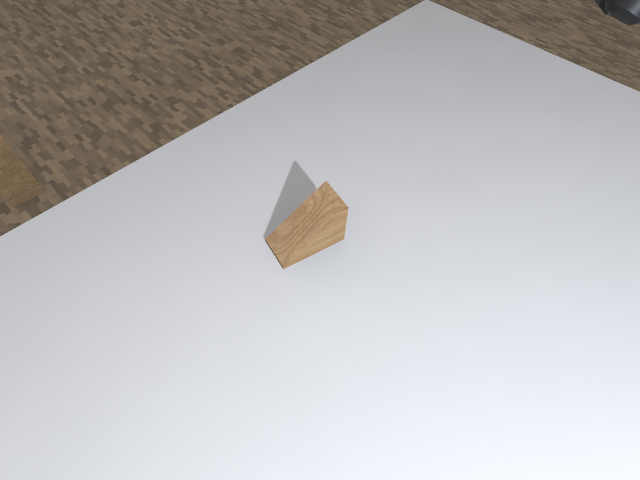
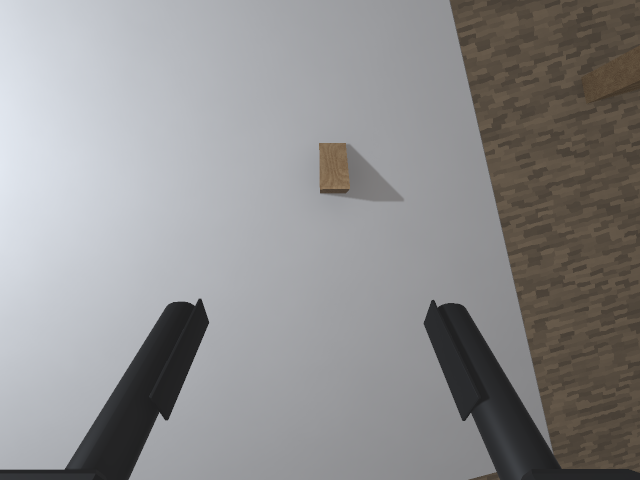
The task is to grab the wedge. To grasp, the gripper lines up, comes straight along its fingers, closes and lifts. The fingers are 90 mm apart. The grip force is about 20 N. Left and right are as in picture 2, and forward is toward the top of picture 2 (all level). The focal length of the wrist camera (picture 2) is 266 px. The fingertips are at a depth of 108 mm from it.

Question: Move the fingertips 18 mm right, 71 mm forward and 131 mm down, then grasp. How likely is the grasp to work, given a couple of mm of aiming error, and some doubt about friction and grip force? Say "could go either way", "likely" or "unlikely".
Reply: likely

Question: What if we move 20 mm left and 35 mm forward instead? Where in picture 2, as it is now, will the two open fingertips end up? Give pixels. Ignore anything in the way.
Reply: (153, 224) and (380, 226)

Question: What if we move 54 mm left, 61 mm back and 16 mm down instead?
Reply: (108, 424) and (297, 425)

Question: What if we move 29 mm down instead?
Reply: (229, 292) and (404, 293)

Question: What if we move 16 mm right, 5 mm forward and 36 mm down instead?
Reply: (264, 278) and (430, 279)

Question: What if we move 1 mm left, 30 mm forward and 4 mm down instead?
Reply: (204, 236) and (421, 238)

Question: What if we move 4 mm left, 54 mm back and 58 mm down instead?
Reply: (239, 363) and (381, 363)

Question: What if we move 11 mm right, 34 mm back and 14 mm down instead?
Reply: (243, 372) and (435, 373)

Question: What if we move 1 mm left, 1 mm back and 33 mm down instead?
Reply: (230, 291) and (400, 292)
